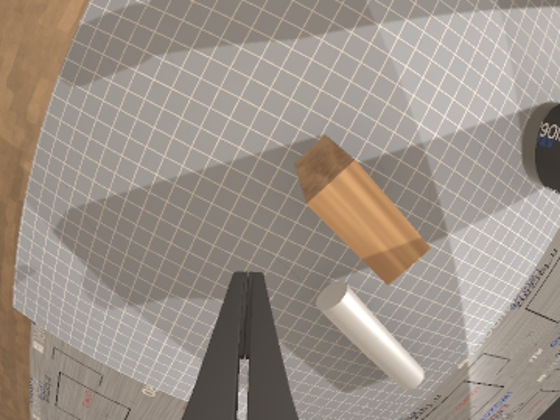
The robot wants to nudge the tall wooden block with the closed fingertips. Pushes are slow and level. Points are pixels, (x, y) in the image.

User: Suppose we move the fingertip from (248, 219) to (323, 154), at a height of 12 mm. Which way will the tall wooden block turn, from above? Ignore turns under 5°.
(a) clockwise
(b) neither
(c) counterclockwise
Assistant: a
